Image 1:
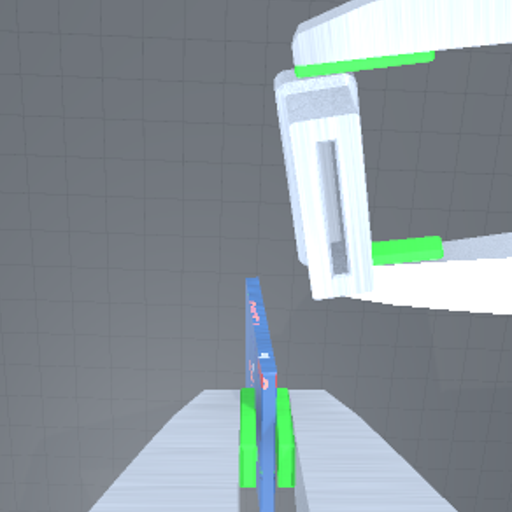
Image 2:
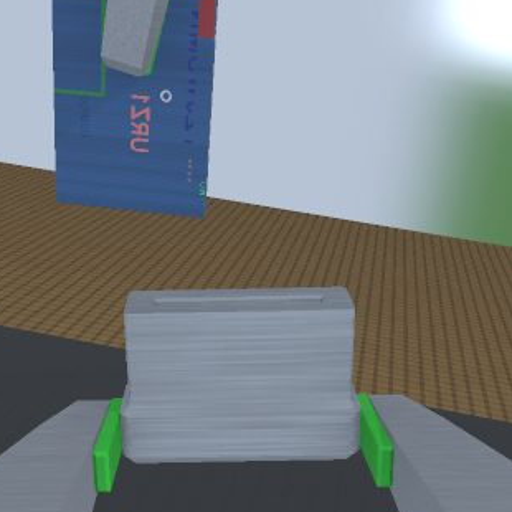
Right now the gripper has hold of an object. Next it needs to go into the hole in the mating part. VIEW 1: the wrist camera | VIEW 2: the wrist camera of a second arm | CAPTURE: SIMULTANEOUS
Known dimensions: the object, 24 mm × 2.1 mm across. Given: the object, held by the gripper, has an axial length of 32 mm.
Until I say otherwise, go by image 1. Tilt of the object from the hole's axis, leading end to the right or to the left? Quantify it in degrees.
3° left
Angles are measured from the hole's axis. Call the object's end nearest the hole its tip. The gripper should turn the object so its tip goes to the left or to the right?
So the tip goes to the right.
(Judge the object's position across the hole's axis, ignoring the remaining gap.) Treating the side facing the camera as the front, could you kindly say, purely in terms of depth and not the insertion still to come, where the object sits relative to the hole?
Behind it
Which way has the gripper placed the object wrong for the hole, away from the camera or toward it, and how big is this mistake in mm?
Away from the camera, 17 mm.
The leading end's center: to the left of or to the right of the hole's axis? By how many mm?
17 mm left
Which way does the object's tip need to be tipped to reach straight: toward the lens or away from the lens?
Toward the lens, by 5°.
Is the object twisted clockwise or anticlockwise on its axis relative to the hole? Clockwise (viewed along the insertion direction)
clockwise
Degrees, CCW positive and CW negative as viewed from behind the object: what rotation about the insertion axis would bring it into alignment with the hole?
9°
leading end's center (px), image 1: [251, 341]
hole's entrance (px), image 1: [334, 212]
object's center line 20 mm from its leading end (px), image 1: [261, 403]
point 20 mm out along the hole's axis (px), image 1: [347, 269]
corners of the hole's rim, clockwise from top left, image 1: [318, 144], [334, 142], [349, 274], [334, 276]
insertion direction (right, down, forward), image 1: [-0.03, -0.56, 0.83]
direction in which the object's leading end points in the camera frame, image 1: [-0.08, -0.48, 0.87]
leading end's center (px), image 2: [130, 208]
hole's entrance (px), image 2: [238, 299]
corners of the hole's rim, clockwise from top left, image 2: [155, 298], [320, 295], [322, 300], [154, 304]
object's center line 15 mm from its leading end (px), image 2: [132, 111]
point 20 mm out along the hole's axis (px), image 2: [236, 160]
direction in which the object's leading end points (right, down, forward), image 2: [-0.06, 0.88, 0.46]
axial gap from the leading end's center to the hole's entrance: 10 mm
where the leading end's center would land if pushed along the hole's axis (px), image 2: [134, 270]
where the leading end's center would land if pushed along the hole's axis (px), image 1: [250, 310]
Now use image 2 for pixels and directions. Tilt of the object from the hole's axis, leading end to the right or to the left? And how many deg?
5° left
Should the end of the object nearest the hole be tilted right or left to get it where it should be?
right
